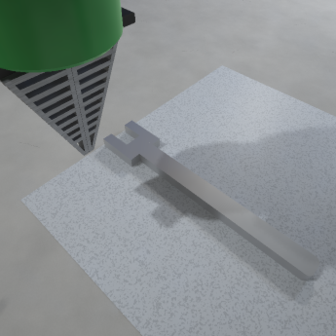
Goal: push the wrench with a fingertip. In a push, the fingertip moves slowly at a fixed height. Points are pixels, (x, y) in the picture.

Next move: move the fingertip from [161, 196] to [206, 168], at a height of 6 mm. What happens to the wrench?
It slides, and turns clockwise by about 15° (seen from above).
